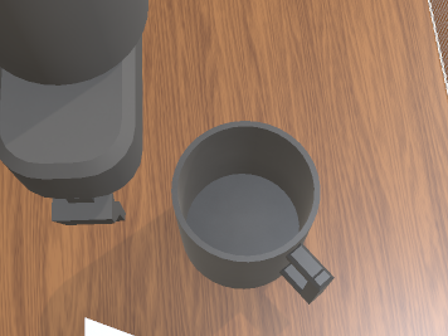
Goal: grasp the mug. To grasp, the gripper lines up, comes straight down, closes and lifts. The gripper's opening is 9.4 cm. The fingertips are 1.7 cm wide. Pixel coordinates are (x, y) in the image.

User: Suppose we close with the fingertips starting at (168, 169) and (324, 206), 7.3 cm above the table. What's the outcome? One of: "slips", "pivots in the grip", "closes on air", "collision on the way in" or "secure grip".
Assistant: secure grip
